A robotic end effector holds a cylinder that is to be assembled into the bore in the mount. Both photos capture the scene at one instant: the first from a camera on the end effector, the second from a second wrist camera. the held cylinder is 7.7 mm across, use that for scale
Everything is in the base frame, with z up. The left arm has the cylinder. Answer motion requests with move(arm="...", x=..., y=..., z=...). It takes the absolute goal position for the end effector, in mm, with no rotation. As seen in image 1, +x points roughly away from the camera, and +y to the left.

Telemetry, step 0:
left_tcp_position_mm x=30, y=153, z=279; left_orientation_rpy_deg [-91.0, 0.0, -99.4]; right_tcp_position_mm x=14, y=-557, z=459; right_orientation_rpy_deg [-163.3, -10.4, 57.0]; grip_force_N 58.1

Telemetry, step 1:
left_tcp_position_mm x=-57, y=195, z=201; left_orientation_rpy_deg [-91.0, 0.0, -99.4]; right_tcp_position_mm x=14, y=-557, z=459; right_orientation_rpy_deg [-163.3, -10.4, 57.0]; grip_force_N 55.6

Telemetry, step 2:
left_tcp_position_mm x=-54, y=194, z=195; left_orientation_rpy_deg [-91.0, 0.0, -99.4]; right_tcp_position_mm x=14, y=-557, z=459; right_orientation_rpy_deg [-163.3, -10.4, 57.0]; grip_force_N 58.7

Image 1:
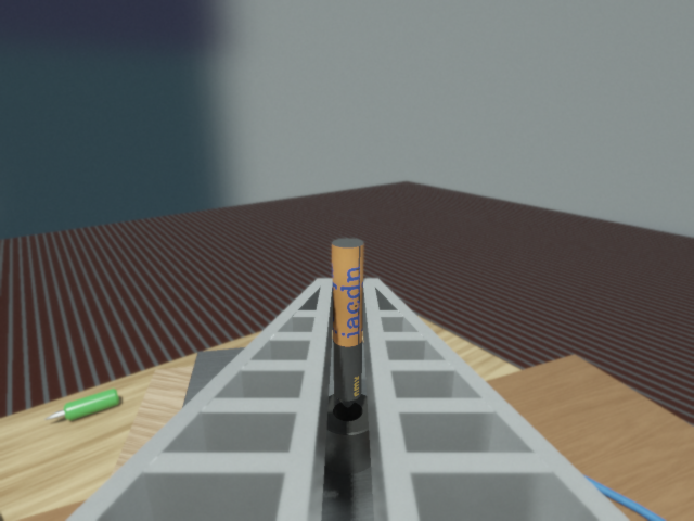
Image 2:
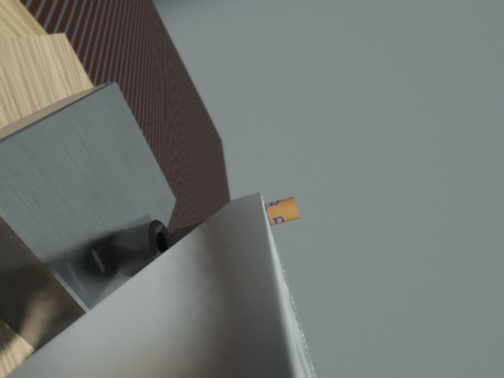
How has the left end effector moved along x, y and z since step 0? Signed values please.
x=-84, y=41, z=-84
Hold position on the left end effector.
move(arm="left", x=-54, y=194, z=195)
